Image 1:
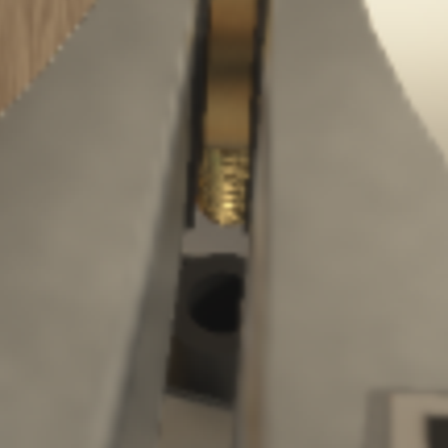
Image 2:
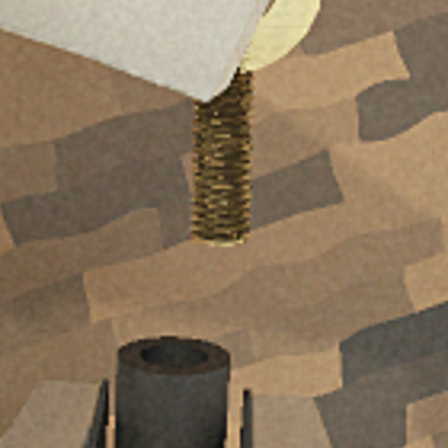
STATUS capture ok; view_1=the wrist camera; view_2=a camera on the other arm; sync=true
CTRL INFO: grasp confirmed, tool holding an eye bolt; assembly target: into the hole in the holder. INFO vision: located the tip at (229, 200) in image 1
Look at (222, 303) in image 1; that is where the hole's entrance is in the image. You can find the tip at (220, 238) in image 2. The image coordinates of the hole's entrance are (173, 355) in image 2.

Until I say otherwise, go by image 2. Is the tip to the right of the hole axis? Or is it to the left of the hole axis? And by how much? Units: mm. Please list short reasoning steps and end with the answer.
Tip at (220, 238), hole at (173, 355)
Gap along the axis ≈ 12.0 mm
Pushed straight in, it lands at (214, 355)
Its miss has a component of 41.0 px right
Scale that way ≈ 10.12 px/mm
Offset = 41.0 / 10.12 = 4.1 mm
So: 4.1 mm right
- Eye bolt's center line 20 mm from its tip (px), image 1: (232, 76)
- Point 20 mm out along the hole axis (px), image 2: (181, 157)
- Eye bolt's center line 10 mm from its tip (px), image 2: (222, 137)
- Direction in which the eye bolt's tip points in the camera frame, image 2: [0.00, 0.98, 0.19]
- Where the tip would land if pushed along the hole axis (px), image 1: (225, 266)

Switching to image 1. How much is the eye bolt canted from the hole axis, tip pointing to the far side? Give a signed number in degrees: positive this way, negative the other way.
1

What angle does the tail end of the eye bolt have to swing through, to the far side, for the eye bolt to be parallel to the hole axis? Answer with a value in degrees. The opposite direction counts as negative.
1
